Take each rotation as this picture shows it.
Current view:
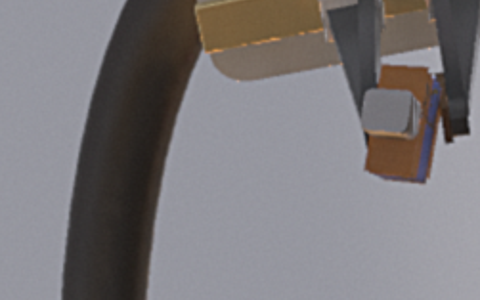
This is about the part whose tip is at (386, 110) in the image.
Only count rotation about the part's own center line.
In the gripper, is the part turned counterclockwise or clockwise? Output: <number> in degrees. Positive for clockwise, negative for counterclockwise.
16
